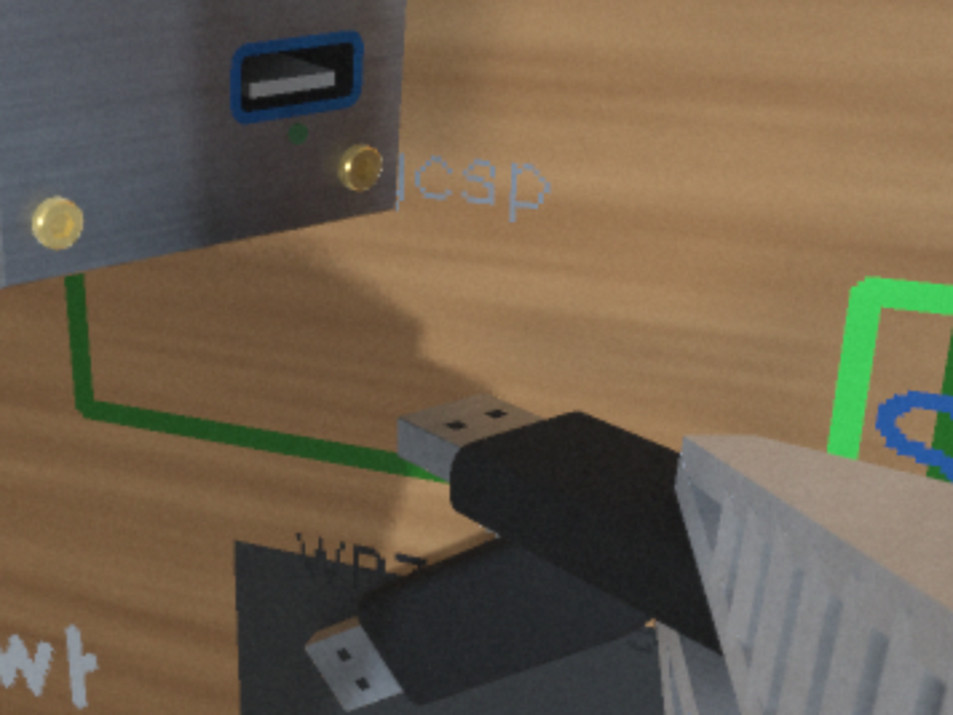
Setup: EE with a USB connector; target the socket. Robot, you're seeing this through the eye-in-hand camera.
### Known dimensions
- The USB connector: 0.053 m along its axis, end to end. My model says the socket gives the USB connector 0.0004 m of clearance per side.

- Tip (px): (440, 423)
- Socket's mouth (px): (298, 76)
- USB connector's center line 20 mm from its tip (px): (574, 486)
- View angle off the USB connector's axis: 44°
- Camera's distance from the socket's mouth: 14.5 cm
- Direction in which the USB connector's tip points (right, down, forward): [-0.52, -0.30, 0.80]
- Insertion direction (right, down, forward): [-0.52, -0.37, 0.77]
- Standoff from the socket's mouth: 6.7 mm
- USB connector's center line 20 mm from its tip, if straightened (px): (573, 501)
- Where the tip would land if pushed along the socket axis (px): (401, 400)

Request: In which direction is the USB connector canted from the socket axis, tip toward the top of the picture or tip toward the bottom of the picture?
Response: Down

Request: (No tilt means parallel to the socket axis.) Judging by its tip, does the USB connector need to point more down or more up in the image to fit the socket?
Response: up

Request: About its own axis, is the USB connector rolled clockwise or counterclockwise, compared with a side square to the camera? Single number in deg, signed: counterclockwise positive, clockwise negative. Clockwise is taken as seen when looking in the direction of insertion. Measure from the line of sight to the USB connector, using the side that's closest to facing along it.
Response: +33

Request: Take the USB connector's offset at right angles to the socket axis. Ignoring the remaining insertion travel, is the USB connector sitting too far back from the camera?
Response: Yes.

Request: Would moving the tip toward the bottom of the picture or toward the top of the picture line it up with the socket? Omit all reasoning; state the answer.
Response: Up

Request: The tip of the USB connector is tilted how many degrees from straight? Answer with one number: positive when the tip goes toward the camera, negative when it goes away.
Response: -2°

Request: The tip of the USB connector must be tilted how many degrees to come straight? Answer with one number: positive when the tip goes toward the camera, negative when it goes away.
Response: +2°
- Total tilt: 5°
